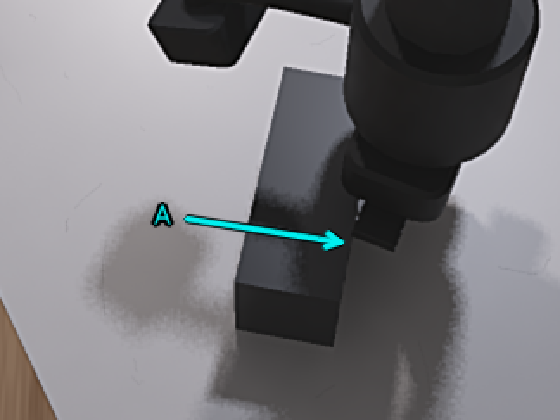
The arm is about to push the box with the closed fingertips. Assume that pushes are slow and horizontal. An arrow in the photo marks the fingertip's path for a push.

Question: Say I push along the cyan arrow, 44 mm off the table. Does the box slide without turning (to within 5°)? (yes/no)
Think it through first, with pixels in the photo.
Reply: The push goes from [187, 218] to [340, 242].
In the photo, it goes mostly right.
The center of mass is at [308, 203]. Projected to the push's height, it's at [309, 182].
The push's line passes below the center of mass.
Pushing right, below the center of mass, turns it counterclockwise.
Answer: no
